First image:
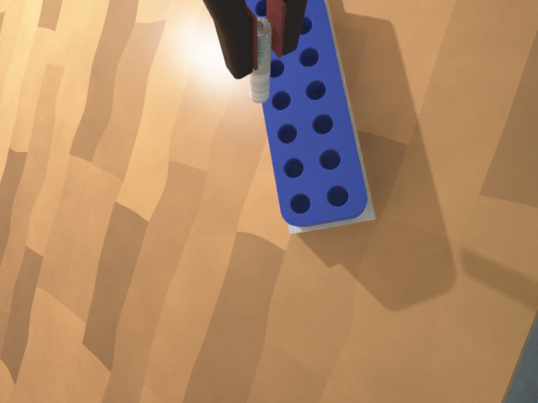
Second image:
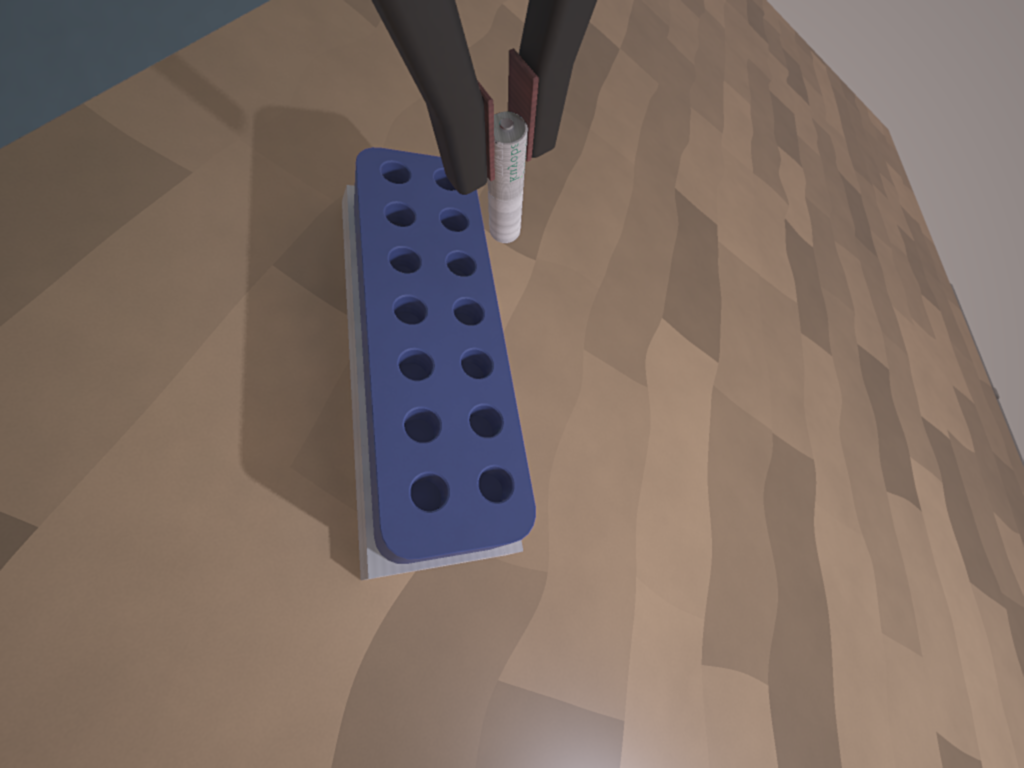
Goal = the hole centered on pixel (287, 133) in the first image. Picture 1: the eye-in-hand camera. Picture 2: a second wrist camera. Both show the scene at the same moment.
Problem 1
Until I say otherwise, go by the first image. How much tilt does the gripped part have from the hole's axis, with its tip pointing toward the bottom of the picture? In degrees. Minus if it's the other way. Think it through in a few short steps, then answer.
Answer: Tip at [259, 95]
30 mm back along its center line: [258, 53]
If it were straight, that would be at [237, 65]
The difference has a component of 10.5 px toward the top of the picture
At about 2.17 px/mm, that's 10.5 / 2.17 = 4.8 mm
Its rear end leans asin(4.8 / 30) = 9° that way, so its tip points toward the bottom of the picture
Final answer: 9

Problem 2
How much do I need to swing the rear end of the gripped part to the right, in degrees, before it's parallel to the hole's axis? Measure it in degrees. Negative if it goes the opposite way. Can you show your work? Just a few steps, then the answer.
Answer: Tip at [259, 95]
30 mm back along its center line: [258, 53]
If it were straight, that would be at [237, 65]
The difference has a component of 19.7 px to the right
At about 2.19 px/mm, that's 19.7 / 2.19 = 9.0 mm
Its rear end leans asin(9.0 / 30) = 17° that way, so its tip points to the left
Final answer: -17

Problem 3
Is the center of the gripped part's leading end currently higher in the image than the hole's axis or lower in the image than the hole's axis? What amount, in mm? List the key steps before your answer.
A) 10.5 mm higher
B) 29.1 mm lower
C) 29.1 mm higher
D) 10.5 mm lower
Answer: Tip at [259, 95], hole at [287, 133]
Gap along the axis ≈ 34.7 mm
Pushed straight in, it lands at [276, 118]
Its miss has a component of 16.0 px toward the top of the picture
Scale that way ≈ 1.52 px/mm
Offset = 16.0 / 1.52 = 10.5 mm
Final answer: A
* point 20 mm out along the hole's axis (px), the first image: [279, 122]
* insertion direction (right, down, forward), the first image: [0.28, 0.10, 0.96]
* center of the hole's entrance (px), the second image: [461, 263]
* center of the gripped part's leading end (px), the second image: [504, 230]
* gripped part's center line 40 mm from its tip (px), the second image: [506, 139]
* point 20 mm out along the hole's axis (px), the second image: [473, 230]
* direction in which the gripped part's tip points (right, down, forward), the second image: [-0.02, 0.26, 0.97]
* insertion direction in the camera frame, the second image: [-0.33, 0.39, 0.86]
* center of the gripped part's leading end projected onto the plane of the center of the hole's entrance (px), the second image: [478, 288]
